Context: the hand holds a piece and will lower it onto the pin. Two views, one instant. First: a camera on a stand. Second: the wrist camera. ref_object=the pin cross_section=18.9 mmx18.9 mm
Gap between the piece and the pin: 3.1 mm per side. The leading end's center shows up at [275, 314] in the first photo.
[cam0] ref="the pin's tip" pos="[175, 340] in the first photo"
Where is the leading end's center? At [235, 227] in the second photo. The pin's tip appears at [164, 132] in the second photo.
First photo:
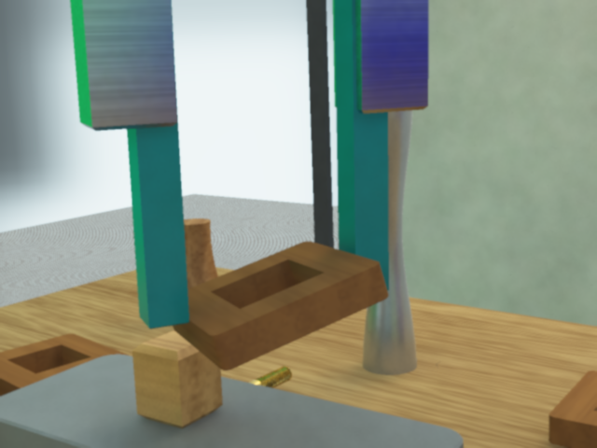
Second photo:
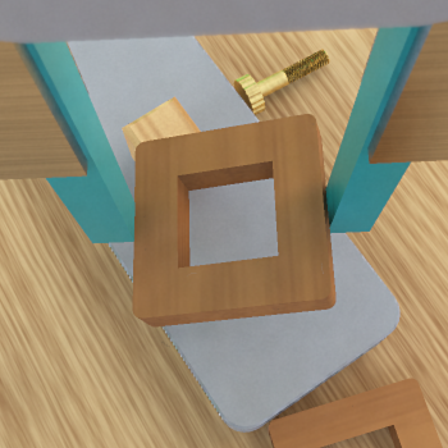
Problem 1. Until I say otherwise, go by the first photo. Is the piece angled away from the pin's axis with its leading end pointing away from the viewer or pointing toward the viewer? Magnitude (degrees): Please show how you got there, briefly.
Leading end at [275, 314]
10 mm back along its center line: [265, 281]
If it were straight, that would be at [274, 279]
The difference has a component of 0.2 px toward the viewer
At about 0.93 px/mm, that's 0.2 / 0.93 = 0.2 mm
Its tail end leans asin(0.2 / 10) = 1° that way, so its leading end points away from the viewer
So: 1° away
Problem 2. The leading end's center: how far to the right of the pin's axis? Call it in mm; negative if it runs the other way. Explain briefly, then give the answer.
Leading end at [275, 314], pin at [175, 340]
Gap along the axis ≈ 14.7 mm
Pushed straight on, it lands at [278, 364]
Its miss has a component of 100.8 px to the right
Scale that way ≈ 3.41 px/mm
Offset = 100.8 / 3.41 = 29.6 mm
So: 29.6
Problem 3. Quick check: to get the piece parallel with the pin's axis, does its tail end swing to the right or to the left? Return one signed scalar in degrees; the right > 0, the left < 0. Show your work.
Leading end at [275, 314]
10 mm back along its center line: [265, 281]
If it were straight, that would be at [274, 279]
The difference has a component of 9.2 px to the left
At about 3.64 px/mm, that's 9.2 / 3.64 = 2.5 mm
Its tail end leans asin(2.5 / 10) = 14° that way, so its leading end points to the right
So: 14
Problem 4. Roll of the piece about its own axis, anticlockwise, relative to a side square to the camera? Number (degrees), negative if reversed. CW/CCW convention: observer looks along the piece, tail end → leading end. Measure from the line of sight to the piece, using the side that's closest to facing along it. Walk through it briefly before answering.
Across its leading end, its midline runs from [196, 349] to [350, 281]
Square to the camera, that would run from [192, 341] to [358, 286]
So it's rolled about 17° anticlockwise
So: 17
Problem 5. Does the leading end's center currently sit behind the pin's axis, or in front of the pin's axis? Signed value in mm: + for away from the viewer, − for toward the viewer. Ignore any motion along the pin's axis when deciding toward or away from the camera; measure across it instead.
-28.1
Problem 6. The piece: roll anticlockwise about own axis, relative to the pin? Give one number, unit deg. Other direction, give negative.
-32
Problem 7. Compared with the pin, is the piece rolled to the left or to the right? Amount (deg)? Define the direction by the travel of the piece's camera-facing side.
32° left
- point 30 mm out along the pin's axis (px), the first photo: [169, 245]
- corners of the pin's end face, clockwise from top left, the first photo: [141, 343], [174, 330], [209, 337], [177, 351]
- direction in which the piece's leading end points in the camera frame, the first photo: [0.29, 0.93, 0.23]
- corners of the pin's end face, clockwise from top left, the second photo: [129, 126], [172, 101], [199, 138], [156, 164]
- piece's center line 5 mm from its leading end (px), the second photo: [230, 220]
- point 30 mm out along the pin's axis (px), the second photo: [152, 78]
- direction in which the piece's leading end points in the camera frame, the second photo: [0.27, 0.34, 0.90]
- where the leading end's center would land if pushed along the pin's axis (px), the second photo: [235, 245]
